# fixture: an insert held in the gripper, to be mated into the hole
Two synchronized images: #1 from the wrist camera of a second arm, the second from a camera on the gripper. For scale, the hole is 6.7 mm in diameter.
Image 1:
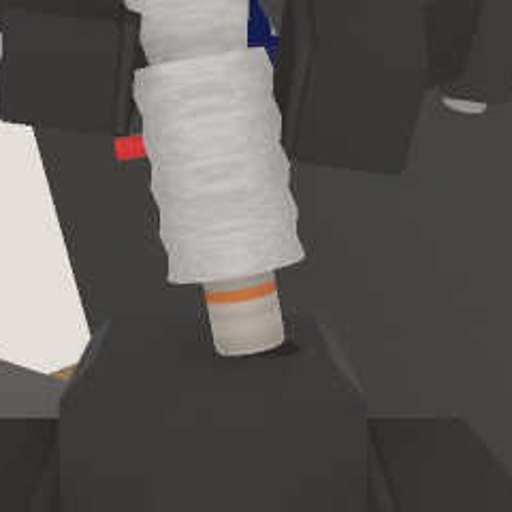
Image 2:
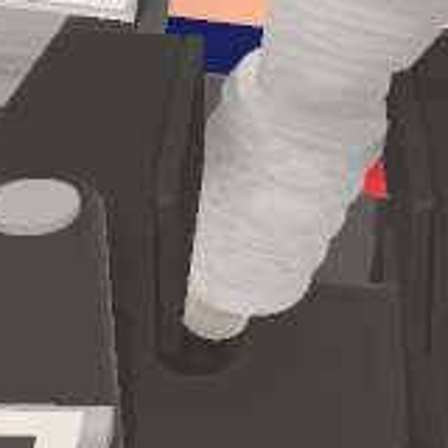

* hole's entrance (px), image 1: (262, 347)
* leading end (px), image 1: (250, 345)
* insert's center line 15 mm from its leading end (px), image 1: (218, 169)
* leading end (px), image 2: (210, 306)
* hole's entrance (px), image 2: (193, 333)
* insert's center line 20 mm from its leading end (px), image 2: (293, 136)
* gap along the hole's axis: 0.6 mm
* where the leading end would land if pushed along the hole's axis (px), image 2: (210, 311)
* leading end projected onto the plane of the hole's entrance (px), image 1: (250, 353)
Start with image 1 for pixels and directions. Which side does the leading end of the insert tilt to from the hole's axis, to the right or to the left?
right
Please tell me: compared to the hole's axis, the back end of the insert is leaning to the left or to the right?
left
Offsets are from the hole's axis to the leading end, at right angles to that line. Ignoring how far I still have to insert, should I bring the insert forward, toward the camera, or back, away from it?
I should bring it back.
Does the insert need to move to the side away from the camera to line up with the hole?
Yes
